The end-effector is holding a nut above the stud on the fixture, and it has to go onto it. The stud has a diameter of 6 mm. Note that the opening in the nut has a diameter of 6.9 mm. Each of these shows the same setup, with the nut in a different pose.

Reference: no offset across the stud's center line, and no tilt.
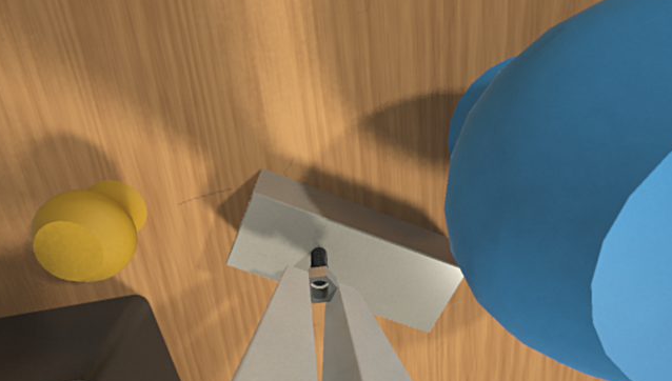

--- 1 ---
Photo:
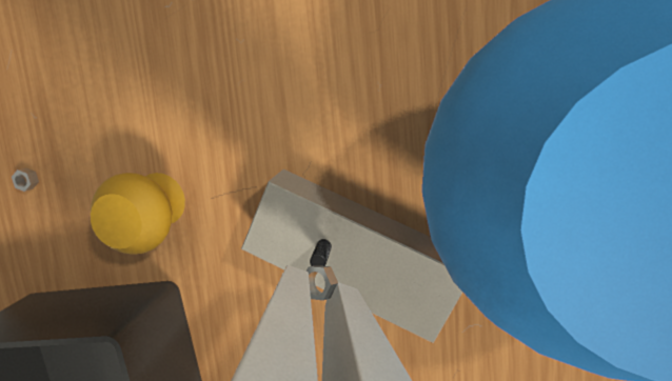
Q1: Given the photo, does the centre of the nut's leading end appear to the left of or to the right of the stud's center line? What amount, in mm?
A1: 4.0 mm right
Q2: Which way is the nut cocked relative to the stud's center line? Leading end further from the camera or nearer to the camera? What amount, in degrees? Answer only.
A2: 12° further

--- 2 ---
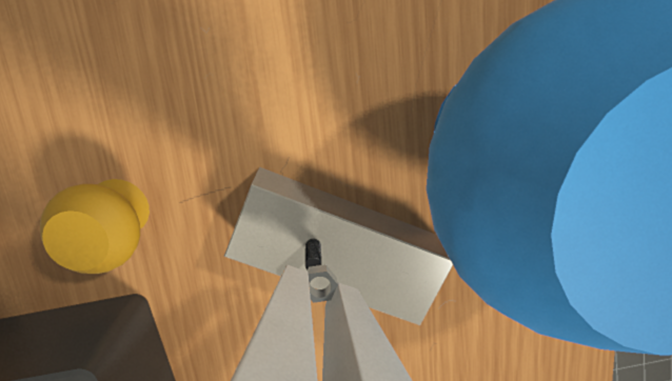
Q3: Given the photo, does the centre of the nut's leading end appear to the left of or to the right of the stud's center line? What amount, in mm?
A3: 1.9 mm right
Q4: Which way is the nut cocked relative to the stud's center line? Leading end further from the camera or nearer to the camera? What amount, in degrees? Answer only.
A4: 6° further

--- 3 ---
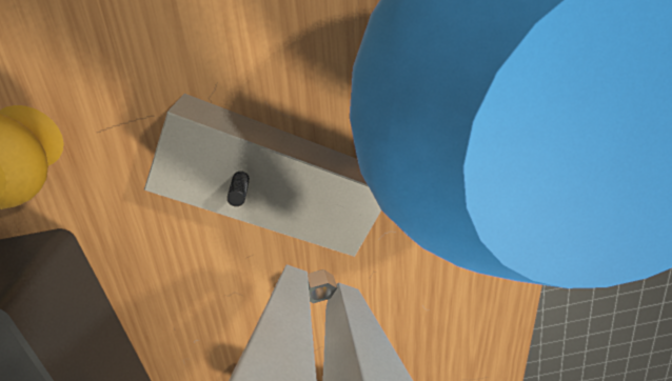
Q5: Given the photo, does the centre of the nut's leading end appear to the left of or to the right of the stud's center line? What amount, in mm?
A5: 26.4 mm right
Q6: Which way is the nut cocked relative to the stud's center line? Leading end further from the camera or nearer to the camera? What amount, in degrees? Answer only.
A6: 15° nearer

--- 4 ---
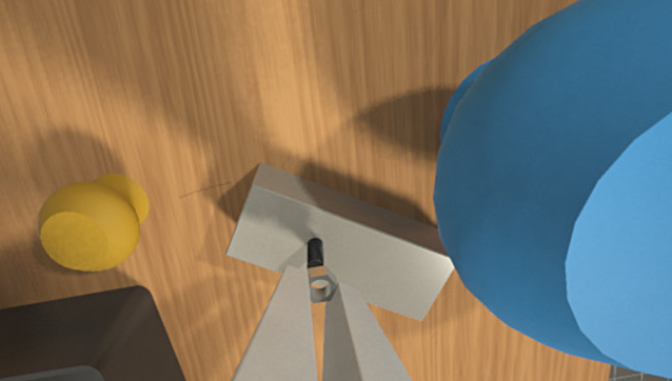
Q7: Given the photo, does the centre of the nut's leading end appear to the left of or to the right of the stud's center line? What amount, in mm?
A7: 1.1 mm right
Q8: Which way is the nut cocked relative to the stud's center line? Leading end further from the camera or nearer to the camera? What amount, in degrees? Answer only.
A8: 1° further

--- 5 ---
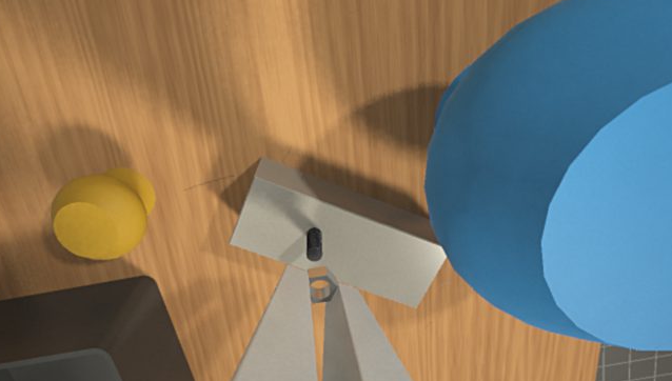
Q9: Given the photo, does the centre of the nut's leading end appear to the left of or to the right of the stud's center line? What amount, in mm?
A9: 1.5 mm right
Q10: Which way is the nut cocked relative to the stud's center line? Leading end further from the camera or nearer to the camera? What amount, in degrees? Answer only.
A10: 0°

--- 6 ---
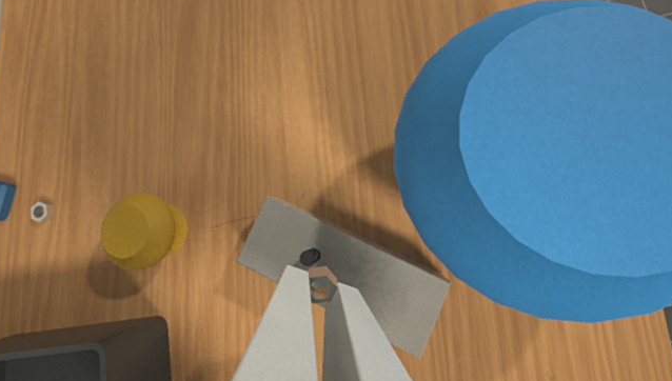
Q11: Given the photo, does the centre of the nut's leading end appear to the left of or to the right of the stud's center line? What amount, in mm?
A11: 8.3 mm right
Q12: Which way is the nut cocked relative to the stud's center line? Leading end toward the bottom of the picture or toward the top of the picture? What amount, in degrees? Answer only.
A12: 29° up

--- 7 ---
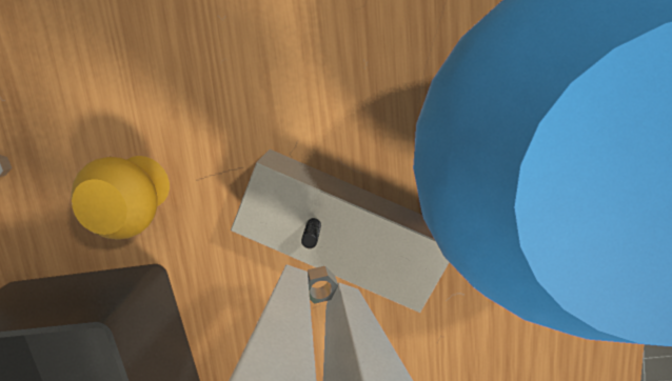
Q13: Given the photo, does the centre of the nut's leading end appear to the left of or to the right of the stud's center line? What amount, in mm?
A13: 5.8 mm right
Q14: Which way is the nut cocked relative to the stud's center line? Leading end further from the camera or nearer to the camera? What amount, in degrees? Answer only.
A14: 4° nearer
